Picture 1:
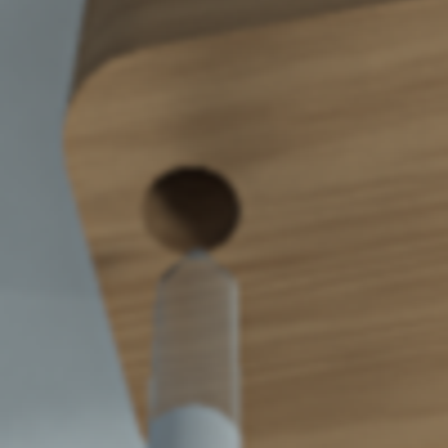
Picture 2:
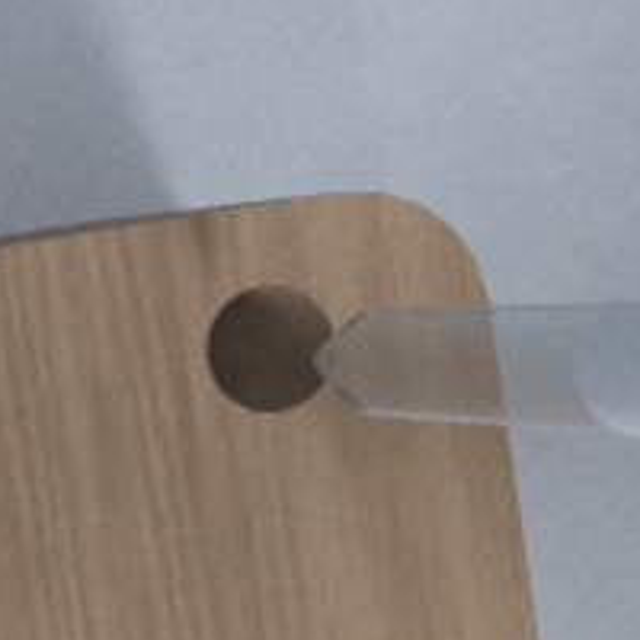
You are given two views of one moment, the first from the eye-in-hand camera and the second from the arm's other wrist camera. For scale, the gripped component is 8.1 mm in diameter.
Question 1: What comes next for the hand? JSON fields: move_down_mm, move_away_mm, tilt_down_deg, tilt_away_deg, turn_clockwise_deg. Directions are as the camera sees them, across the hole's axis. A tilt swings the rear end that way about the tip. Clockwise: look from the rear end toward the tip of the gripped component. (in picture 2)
{"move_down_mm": -0.8, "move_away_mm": 0.7, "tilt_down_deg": 0, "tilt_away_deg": 0, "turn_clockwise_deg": 0}
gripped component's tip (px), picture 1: [197, 258]
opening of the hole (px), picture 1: [191, 211]
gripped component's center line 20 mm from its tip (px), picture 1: [195, 366]
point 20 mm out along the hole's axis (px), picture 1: [188, 310]
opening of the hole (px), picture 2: [270, 348]
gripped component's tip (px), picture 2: [325, 360]
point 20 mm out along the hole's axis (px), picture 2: [430, 352]
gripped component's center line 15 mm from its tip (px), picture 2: [454, 363]
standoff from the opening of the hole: 9 mm
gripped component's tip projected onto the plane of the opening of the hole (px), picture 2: [261, 358]
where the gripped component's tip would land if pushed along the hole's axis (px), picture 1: [198, 216]

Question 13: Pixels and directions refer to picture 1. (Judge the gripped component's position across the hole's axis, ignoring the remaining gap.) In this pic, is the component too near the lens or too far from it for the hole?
Too far
